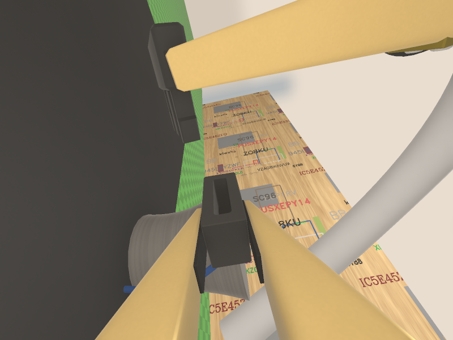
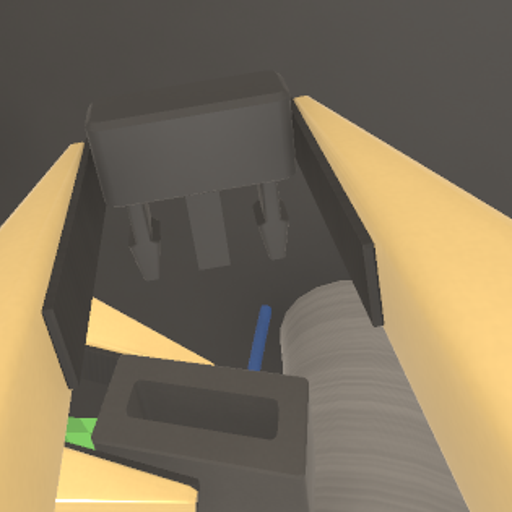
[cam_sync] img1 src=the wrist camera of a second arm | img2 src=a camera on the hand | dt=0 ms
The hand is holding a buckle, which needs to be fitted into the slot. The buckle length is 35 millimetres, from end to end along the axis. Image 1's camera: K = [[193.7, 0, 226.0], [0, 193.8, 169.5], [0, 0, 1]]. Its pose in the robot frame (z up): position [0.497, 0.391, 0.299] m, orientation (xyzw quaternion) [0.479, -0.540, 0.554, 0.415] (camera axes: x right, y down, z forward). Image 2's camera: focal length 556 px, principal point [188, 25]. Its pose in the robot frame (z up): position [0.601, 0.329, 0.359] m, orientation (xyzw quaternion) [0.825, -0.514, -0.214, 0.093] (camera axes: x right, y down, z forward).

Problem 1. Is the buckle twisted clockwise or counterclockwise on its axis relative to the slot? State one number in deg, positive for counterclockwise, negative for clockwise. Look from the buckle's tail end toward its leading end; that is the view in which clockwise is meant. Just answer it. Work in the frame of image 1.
18
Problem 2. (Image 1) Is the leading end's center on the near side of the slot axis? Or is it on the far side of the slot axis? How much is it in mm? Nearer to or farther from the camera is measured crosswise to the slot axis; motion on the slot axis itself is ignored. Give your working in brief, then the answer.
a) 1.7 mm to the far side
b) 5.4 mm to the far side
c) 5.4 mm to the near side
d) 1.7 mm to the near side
Image 1: leading end at [185, 134], slot at [221, 193]
Image 2: leading end at [213, 255], slot at [201, 407]
Let g be the gap along the axis, d the offset away from image 1's camera, and s the offset to the right in image 1
s ≈ -9.7 mm
In image 1 it looks 27.2 mm out along the axis: 0.84 g + 0.54 d + 0.03 s = 27.2
In image 2 it looks 8.1 mm across the axis (right is positive): 0.95 d - 0.31 s = 8.1
Solving: g = 29.3 mm, d = 5.4 mm
So: b
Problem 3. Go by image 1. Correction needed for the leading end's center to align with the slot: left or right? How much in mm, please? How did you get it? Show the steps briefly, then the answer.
Leading end at [185, 134], slot at [221, 193]
Gap along the axis ≈ 29.4 mm
Pushed straight in, it lands at [200, 192]
Its miss has a component of 20.3 px left
Scale that way ≈ 2.1 px/mm
Offset = 20.3 / 2.1 = 9.7 mm
So: Right, 9.7 mm
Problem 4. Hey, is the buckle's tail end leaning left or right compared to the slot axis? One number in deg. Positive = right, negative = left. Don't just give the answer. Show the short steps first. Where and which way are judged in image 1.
Leading end at [185, 134]
30 mm back along its center line: [166, 52]
If it were straight, that would be at [166, 52]
The difference has a component of 0.0 px left
At about 2.88 px/mm, that's 0.0 / 2.88 = 0.0 mm
Its tail end leans asin(0.0 / 30) = 0° that way
So: 0
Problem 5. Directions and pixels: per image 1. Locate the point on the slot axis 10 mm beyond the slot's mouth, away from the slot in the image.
[217, 175]
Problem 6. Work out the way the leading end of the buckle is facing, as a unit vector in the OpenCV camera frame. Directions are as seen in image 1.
[0.14, 0.89, 0.44]
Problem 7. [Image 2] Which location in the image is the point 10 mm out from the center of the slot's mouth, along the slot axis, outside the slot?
[194, 374]
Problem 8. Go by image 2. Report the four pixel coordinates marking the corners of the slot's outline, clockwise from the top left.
[135, 378], [280, 399], [276, 441], [123, 416]
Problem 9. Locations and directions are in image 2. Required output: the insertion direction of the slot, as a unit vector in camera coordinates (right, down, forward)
[0.15, 0.90, 0.40]
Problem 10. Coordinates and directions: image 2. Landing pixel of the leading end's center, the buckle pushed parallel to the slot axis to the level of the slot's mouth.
[231, 360]
